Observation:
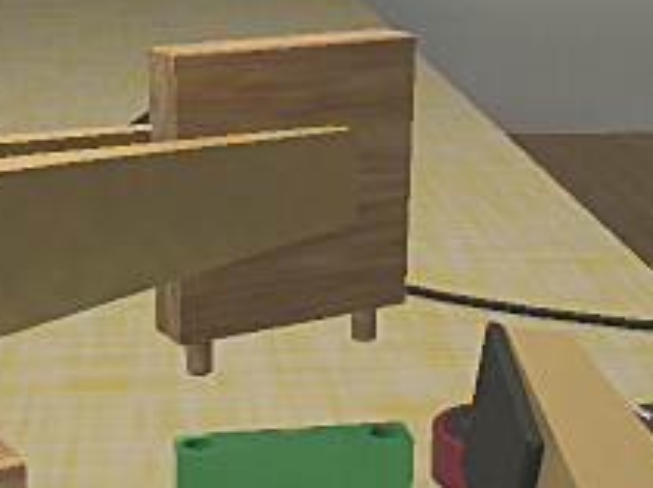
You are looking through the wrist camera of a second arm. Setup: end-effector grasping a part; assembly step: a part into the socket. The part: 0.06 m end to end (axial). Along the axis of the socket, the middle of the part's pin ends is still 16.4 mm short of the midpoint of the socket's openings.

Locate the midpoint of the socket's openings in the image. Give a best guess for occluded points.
(292, 437)
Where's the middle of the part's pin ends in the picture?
(284, 355)
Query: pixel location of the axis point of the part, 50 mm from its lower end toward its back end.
(285, 96)
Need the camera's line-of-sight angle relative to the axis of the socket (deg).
66 degrees
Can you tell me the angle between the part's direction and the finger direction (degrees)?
90 degrees
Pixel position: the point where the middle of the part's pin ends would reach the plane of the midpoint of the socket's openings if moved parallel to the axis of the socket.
(283, 433)
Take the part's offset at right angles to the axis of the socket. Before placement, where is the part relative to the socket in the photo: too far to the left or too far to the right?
It's too far to the left.
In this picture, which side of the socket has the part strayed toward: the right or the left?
It has strayed toward the left.
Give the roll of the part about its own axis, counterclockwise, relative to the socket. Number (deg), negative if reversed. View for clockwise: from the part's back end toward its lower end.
21
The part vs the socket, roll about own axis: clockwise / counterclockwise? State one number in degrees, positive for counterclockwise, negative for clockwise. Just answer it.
21
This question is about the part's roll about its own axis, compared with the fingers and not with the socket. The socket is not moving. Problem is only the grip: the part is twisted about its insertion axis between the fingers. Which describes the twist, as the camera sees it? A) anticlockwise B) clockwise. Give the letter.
B
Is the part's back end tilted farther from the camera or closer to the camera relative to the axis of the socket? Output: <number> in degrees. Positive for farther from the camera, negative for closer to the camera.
0
